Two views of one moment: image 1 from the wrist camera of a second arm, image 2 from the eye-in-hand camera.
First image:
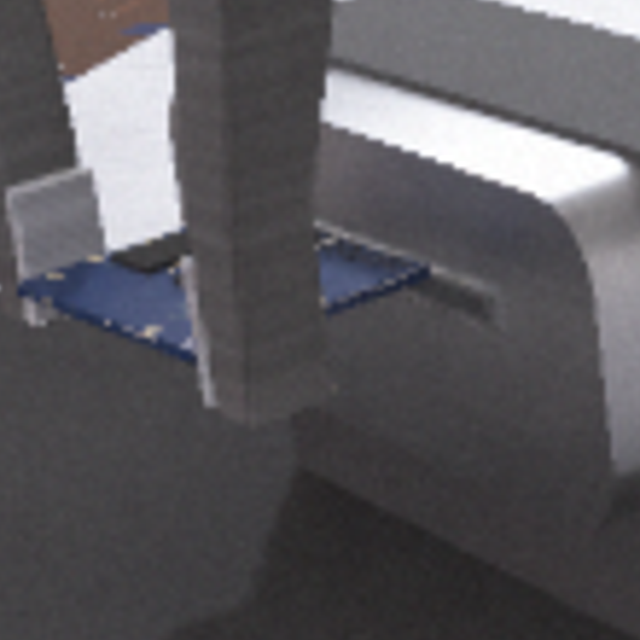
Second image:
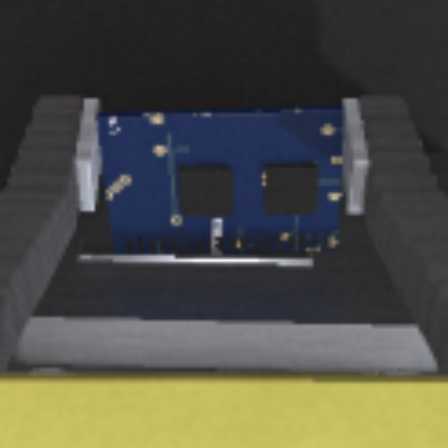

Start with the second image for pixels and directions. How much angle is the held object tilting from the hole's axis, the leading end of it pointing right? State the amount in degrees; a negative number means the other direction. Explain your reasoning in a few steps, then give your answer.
Leading end at [225, 250]
30 mm back along its center line: [219, 115]
If it were straight, that would be at [227, 115]
The difference has a component of 7.4 px left
At about 6.4 px/mm, that's 7.4 / 6.4 = 1.2 mm
Its back end leans asin(1.2 / 30) = 2° that way, so its leading end points right
Answer: +2
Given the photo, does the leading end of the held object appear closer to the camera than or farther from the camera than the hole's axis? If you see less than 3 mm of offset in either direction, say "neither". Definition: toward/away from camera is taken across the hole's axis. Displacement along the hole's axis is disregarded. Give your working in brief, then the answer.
The second image: leading end at [225, 250], hole at [196, 249]
The first image: leading end at [333, 241], hole at [389, 271]
Let g be the gap along the axis, d the offset away from the second image's camera, and s the offset to the right in the second image
s ≈ 5.2 mm
In the second image it looks -0.3 mm out along the axis: 0.7 g + 0.72 d - 0.01 s = -0.3
In the first image it looks -5.4 mm across the axis (down is positive): 0.94 d - 0.35 s = -5.4
Solving: g = 3.6 mm, d = -3.8 mm
Answer: closer
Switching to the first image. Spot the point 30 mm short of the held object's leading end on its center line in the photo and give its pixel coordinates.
[107, 320]
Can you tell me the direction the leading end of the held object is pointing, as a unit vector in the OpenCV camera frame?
[0.75, -0.23, 0.63]
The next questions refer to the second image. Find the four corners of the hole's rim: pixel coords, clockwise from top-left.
[87, 241], [306, 246], [306, 256], [85, 252]
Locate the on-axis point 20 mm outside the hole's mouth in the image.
[194, 165]
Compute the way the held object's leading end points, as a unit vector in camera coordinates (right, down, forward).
[0.04, 0.76, 0.65]
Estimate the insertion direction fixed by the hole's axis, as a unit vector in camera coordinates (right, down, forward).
[0.00, 0.76, 0.65]
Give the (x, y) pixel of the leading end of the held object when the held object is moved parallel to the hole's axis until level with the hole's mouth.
[225, 264]
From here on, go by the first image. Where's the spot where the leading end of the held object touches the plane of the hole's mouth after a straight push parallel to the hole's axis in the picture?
[360, 232]
